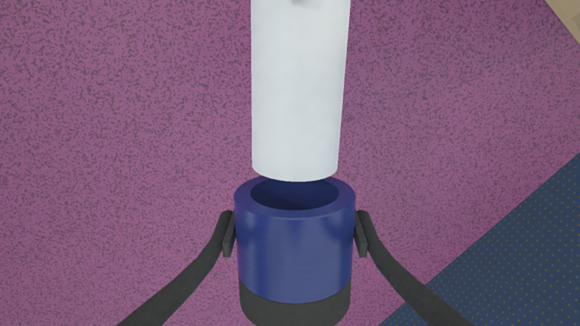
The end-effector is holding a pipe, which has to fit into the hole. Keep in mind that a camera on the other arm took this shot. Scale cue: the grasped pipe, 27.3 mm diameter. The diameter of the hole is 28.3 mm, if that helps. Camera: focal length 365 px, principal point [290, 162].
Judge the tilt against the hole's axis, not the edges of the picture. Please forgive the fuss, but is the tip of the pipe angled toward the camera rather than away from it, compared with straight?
No
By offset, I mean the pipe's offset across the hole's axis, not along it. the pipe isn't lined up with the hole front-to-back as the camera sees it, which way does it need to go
forward, toward the camera
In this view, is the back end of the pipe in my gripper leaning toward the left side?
No
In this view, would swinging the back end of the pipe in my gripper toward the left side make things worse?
No
